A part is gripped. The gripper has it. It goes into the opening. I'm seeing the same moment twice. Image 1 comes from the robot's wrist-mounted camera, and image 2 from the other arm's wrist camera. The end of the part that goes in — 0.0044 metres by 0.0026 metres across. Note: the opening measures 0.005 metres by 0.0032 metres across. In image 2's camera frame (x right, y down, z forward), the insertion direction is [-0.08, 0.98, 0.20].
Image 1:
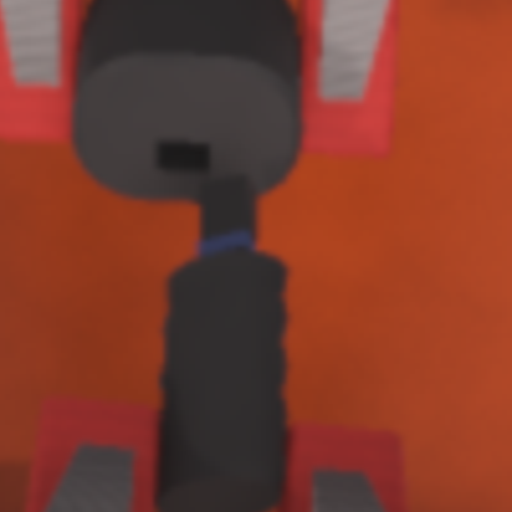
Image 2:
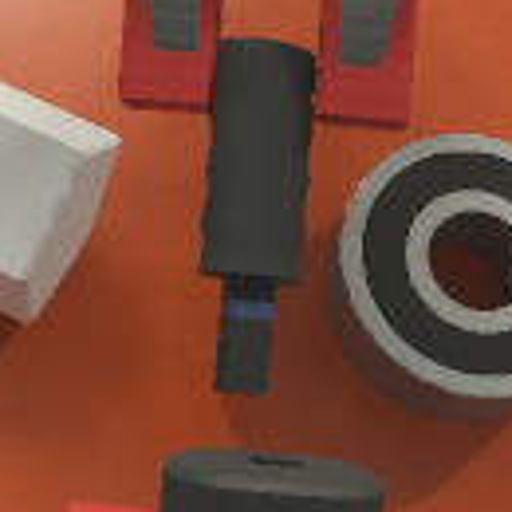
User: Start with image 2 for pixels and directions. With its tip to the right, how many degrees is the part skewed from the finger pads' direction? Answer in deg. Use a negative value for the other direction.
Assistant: 0
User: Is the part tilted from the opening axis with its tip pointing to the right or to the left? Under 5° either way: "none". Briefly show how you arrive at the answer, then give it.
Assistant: Tip at [239, 393]
30 mm back along its center line: [265, 84]
If it were straight, that would be at [266, 74]
The difference has a component of 2.0 px to the left
At about 10.61 px/mm, that's 2.0 / 10.61 = 0.2 mm
Its tail end leans asin(0.2 / 30) = 0° that way
Answer: none
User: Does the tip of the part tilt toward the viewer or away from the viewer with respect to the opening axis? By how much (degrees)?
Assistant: 10° toward
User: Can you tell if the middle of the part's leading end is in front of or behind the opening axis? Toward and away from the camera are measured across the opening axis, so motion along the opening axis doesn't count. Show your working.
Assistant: Image 2: tip at [239, 393], opening at [276, 462]
Image 1: tip at [229, 187], opening at [182, 156]
Let g be the gap along the axis, d the offset away from image 2's camera, and s the offset to the right in image 2
s ≈ -4.1 mm
In image 2 it looks 6.0 mm out along the axis: 0.98 g + 0.18 d = 6.0
In image 1 it looks 2.5 mm out along the axis: 0.55 g + 0.83 d - 0.05 s = 2.5
Solving: g = 6.4 mm, d = -1.5 mm
Answer: in front
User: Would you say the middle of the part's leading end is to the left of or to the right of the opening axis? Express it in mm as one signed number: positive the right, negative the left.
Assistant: -4.1
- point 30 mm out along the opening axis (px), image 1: [171, 371]
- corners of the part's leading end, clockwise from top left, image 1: [201, 183], [248, 172], [257, 192], [211, 203]
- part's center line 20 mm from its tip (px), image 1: [223, 363]
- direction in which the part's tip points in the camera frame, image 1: [0.11, -0.76, 0.64]
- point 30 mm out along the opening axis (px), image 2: [305, 147]
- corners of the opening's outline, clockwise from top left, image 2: [250, 456], [300, 461], [303, 467], [251, 463]
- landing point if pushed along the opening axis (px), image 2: [233, 460]
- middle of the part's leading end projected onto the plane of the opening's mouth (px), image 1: [229, 147]
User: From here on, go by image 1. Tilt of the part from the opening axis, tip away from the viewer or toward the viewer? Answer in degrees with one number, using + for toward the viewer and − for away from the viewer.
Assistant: 10
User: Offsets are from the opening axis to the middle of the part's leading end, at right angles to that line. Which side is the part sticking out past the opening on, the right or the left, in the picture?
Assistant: right
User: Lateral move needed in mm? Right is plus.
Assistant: -4.2 mm
